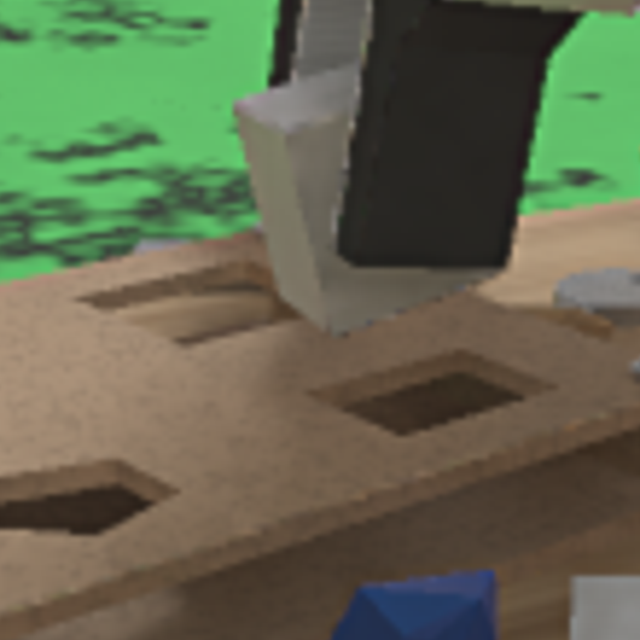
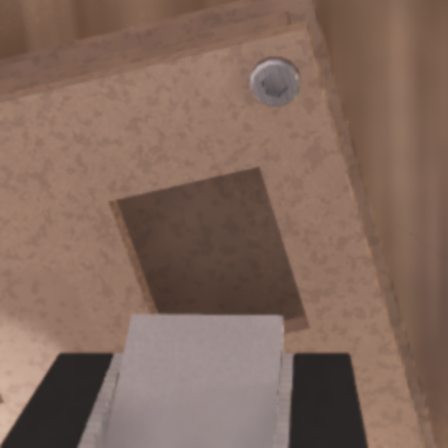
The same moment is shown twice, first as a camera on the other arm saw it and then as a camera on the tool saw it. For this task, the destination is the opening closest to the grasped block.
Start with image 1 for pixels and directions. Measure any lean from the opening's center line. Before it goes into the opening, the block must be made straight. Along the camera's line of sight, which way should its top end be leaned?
Away from the camera

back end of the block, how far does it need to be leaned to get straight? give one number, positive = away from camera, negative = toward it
+5°

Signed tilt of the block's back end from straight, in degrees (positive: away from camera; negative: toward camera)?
-5°

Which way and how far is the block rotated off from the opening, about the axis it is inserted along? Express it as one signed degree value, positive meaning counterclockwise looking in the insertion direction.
-15°

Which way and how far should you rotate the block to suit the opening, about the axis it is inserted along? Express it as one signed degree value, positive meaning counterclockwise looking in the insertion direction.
+15°

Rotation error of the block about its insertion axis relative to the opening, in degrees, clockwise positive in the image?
+15

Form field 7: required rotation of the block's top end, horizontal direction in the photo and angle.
Right, 12°

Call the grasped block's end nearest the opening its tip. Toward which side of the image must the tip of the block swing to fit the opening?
Left

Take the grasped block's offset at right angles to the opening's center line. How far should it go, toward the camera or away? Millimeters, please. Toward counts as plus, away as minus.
-4 mm

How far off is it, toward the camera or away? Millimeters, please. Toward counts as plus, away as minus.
+4 mm

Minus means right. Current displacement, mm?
5 mm
